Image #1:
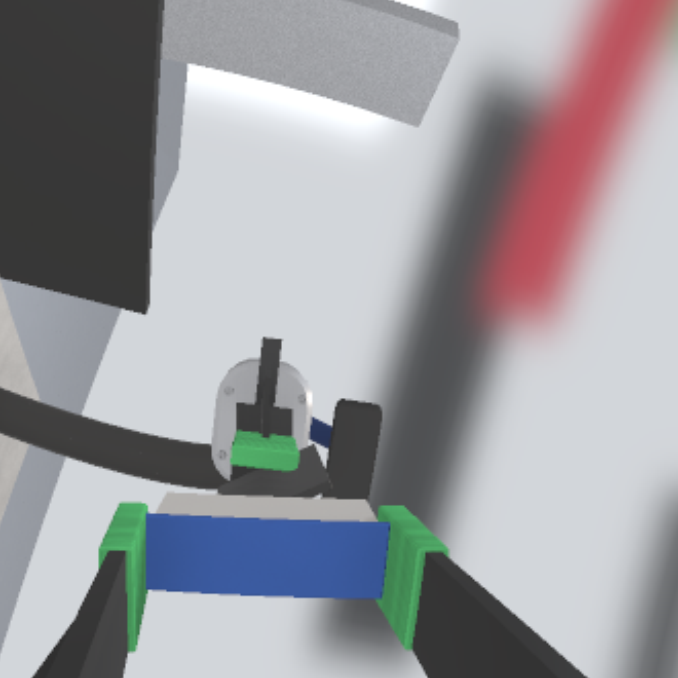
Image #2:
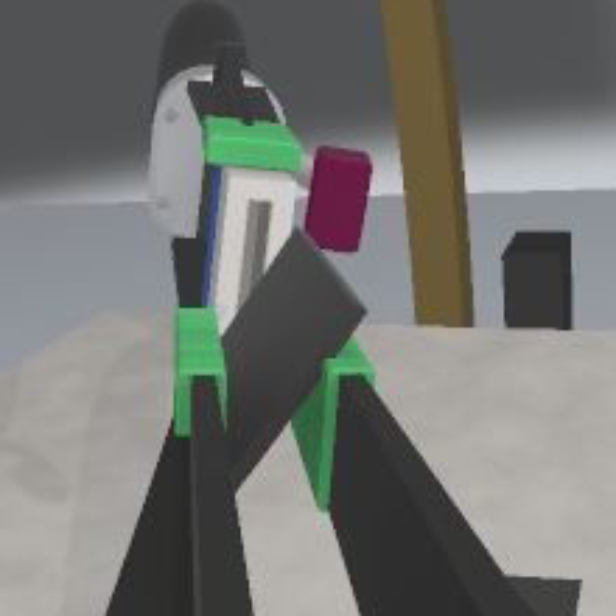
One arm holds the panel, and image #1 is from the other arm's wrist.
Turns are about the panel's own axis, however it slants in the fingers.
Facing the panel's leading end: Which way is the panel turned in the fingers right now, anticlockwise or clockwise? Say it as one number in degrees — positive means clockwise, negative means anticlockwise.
-32
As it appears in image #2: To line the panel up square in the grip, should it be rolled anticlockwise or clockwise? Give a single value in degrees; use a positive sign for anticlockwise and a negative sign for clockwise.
32
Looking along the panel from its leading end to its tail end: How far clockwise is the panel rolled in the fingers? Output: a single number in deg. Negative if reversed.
-32
